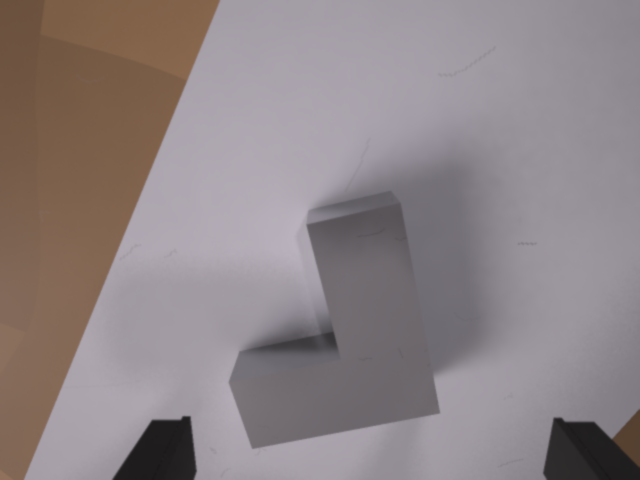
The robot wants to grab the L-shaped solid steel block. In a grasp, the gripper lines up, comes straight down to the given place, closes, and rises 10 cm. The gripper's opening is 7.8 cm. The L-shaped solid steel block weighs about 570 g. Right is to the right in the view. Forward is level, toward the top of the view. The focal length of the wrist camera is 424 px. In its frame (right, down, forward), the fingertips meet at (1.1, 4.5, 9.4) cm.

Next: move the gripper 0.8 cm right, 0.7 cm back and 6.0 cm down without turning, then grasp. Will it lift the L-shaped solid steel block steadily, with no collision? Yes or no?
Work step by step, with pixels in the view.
Open fingertips: (265, 333) and (481, 333)
Their height above the table: 1.1 cm
Way in: clear.
The fingers overlap it by 0.9 cm from their tips.
Width at the pads: 3.9 cm
Once gripped, the pads press on it about 15° from head-on.
Weight: about 570 g
Center of mass: (347, 339), 1.1 cm horizontally from the middle of where it's gripped
The pads can hold that.
Answer: Yes
